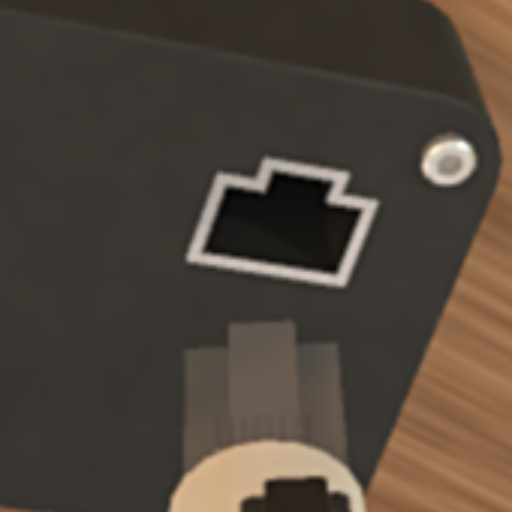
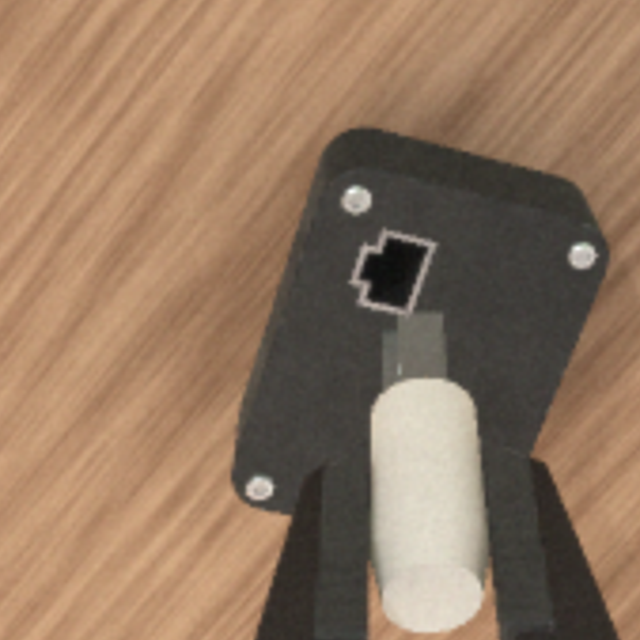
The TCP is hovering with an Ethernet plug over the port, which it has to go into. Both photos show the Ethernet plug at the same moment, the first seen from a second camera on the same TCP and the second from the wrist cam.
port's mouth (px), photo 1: (282, 230)
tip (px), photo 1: (262, 378)
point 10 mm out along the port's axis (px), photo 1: (298, 307)
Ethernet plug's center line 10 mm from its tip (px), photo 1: (265, 466)
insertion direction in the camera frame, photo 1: [-0.19, -0.45, 0.88]
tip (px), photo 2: (419, 343)
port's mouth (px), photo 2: (396, 273)
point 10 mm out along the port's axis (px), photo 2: (399, 307)
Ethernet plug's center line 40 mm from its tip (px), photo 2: (430, 567)
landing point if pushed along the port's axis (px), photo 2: (413, 291)
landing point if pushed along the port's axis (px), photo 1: (241, 260)

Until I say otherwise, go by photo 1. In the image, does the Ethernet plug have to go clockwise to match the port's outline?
Yes.

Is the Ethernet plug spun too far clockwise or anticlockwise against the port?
anticlockwise

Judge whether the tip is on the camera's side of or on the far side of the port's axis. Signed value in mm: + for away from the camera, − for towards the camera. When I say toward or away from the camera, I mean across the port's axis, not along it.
2

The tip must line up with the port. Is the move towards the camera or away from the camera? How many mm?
towards, 2 mm

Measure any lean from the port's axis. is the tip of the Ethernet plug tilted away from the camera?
yes

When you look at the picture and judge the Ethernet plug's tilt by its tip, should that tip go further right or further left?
The tip should go further left.

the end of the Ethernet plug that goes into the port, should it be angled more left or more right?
left
